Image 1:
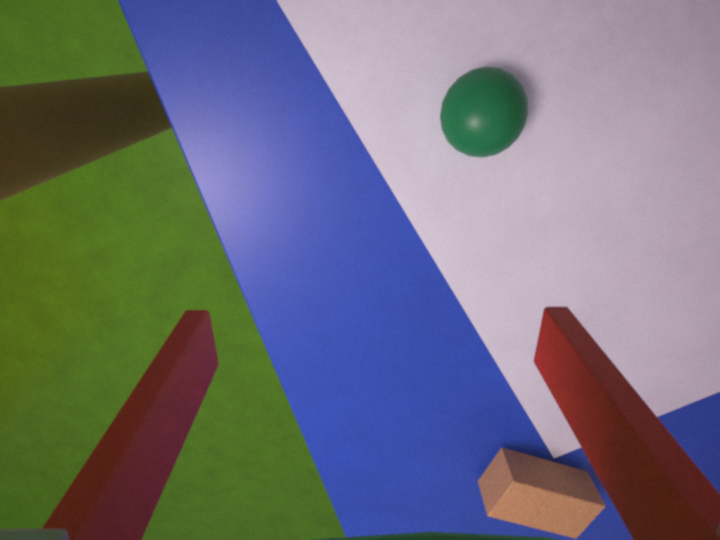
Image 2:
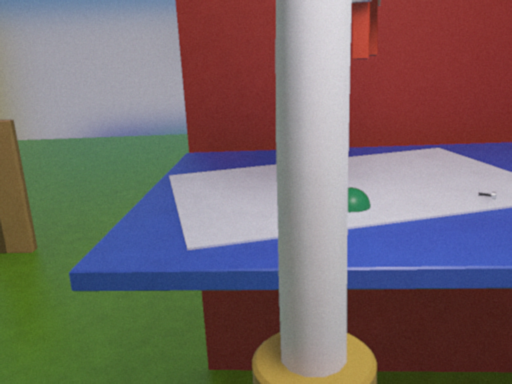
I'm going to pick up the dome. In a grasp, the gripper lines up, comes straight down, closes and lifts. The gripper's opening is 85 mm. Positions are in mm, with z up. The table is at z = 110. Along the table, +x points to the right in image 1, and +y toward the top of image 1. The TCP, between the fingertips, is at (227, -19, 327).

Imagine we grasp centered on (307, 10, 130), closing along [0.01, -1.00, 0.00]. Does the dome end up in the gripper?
No.
